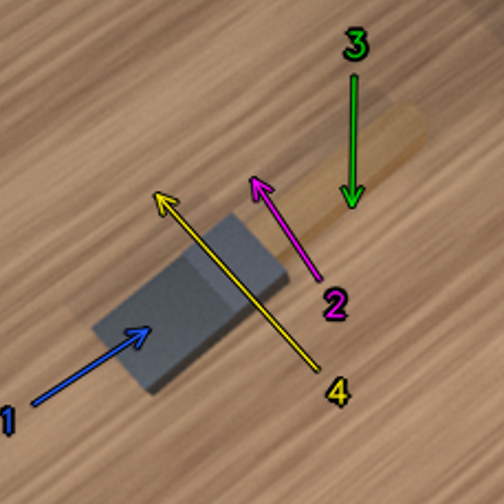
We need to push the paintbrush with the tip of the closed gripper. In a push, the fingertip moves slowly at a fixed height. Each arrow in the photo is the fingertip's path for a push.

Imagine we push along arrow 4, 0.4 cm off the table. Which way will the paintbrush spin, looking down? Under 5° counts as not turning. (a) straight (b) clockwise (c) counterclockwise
b
